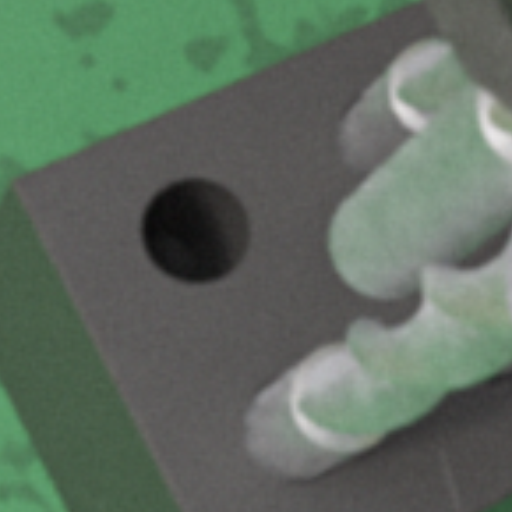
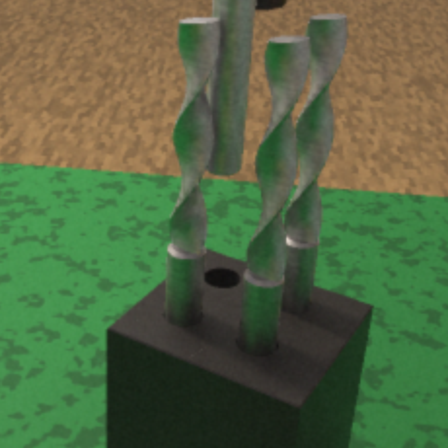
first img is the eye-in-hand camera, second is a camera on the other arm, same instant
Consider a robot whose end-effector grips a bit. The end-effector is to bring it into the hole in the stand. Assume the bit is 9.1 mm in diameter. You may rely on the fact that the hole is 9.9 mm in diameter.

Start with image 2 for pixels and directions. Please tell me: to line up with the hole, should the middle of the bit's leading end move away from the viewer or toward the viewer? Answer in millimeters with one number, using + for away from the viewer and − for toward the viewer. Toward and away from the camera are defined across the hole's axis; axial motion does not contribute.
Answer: 11.8

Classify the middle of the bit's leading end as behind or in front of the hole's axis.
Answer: In front
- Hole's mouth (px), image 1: [195, 230]
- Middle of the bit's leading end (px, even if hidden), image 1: [384, 244]
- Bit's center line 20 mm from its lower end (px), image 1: [451, 187]
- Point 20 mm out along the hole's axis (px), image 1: [238, 181]
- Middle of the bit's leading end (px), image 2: [221, 169]
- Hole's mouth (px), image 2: [222, 278]
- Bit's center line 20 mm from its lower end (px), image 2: [227, 87]
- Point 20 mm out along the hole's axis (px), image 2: [227, 211]
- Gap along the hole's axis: 37.2 mm
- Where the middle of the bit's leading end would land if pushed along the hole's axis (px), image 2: [211, 302]
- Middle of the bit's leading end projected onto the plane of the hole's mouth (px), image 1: [286, 327]
